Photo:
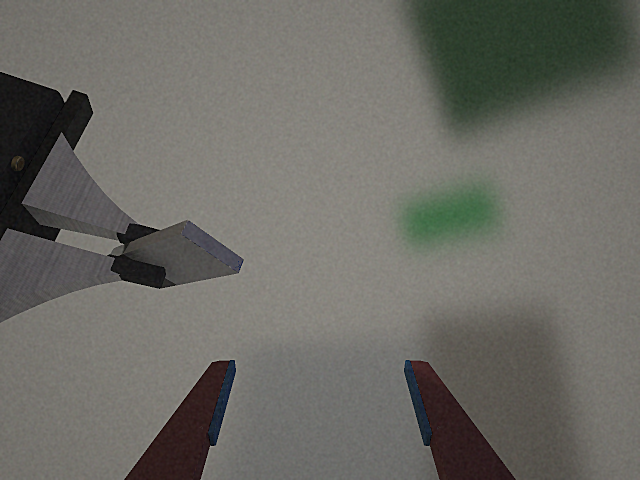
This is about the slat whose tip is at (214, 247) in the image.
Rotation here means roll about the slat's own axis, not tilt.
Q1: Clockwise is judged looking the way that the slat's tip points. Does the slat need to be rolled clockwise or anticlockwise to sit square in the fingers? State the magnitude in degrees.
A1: 9 deg clockwise

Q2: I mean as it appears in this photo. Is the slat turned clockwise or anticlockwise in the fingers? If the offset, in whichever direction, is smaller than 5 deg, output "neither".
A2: clockwise

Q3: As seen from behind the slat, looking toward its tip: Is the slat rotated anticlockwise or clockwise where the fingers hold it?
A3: anticlockwise
